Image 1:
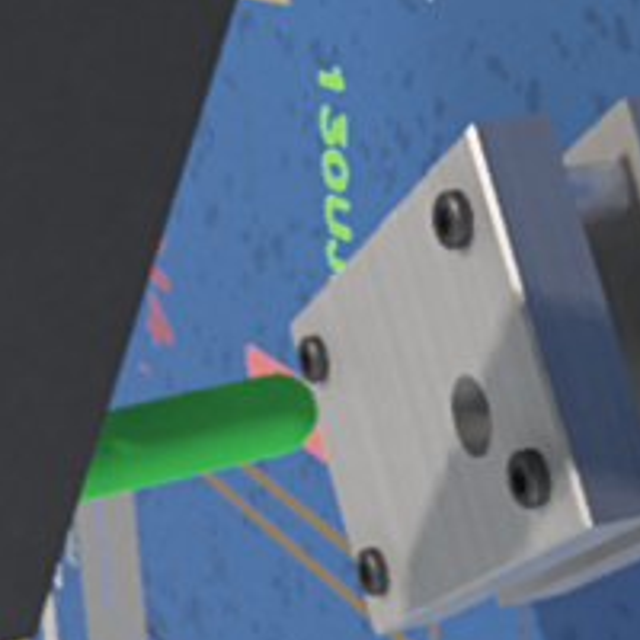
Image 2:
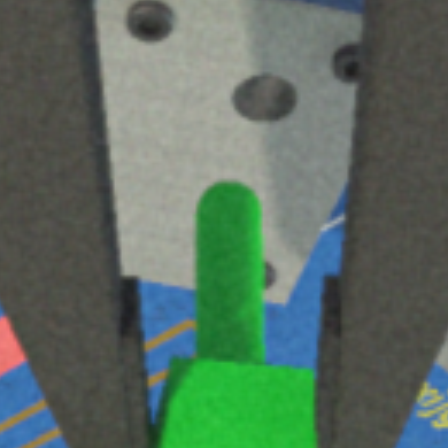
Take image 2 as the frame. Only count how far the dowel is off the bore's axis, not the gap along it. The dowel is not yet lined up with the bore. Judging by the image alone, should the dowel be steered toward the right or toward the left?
Toward the right

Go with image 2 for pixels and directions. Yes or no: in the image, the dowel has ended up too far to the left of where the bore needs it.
Yes

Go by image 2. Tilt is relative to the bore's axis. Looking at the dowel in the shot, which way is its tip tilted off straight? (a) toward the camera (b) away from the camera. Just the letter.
a

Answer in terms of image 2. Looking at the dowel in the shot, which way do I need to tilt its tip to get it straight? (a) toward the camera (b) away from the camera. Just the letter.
b
